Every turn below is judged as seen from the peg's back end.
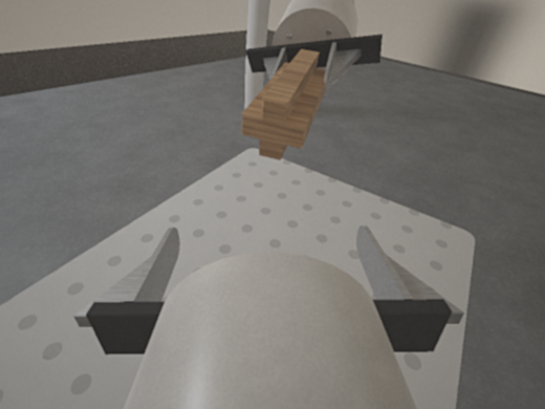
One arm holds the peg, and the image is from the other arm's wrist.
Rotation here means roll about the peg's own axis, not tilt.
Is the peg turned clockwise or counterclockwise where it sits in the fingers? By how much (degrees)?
14° counterclockwise

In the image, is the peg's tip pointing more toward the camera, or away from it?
Toward
